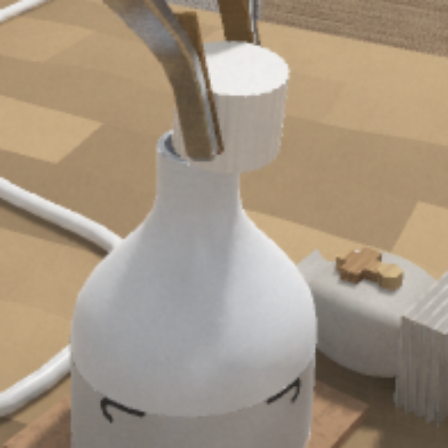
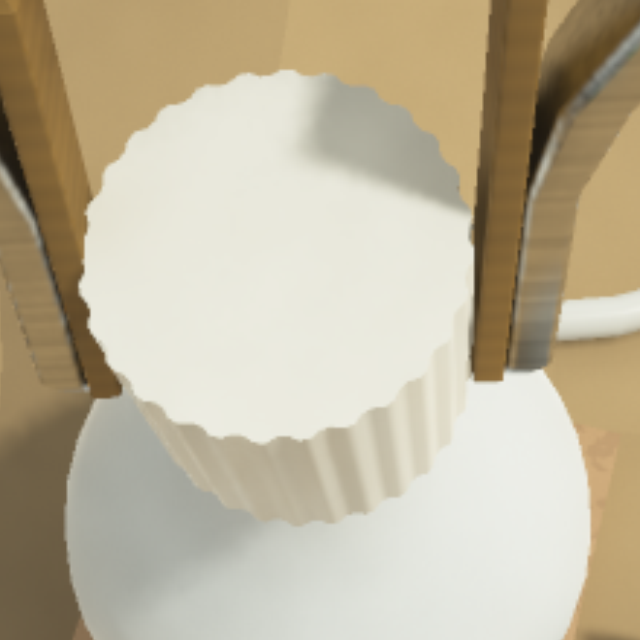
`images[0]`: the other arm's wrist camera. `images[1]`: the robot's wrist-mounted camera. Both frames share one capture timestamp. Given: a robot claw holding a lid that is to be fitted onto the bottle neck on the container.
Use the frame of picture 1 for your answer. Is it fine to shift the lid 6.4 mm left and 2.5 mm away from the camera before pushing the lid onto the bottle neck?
Not yet. Tilt the lid's back end 3.4° left and 5.3° away from the camera, pivoting on its leading end. Then make that move, and slide it straight on.
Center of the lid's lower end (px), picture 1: (226, 142)
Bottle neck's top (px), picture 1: (199, 143)
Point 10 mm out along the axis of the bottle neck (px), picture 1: (200, 105)
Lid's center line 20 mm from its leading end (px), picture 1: (233, 69)
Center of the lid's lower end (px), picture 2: (307, 368)
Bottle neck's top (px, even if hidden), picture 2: (307, 300)
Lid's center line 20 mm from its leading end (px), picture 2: (274, 255)
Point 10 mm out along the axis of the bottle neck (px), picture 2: (301, 232)
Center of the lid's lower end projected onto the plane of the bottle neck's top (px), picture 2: (308, 377)
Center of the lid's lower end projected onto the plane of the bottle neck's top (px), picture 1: (226, 148)
